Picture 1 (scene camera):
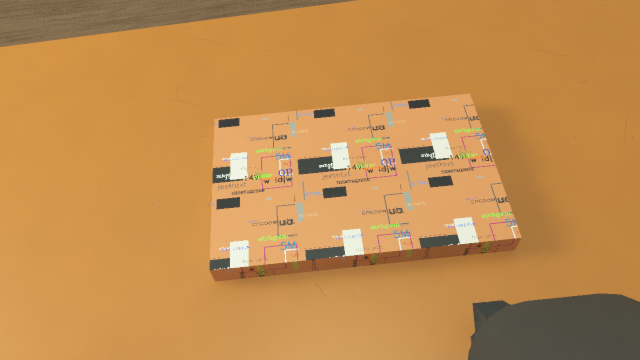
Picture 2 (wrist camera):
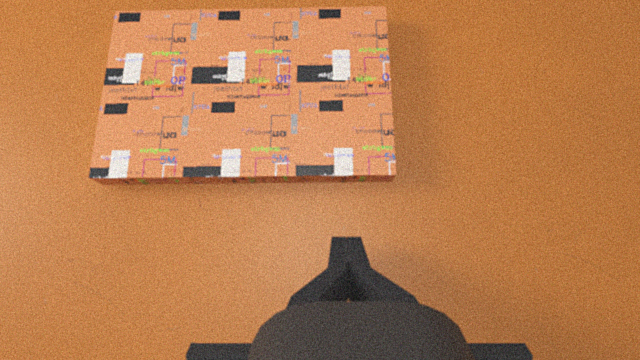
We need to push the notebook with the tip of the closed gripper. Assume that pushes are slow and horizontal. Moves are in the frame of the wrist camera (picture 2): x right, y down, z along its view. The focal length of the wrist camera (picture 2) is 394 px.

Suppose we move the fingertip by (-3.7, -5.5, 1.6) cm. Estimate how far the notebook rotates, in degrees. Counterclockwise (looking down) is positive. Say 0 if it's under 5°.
0

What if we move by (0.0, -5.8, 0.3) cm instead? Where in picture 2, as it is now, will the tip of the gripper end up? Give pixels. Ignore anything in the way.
(345, 130)
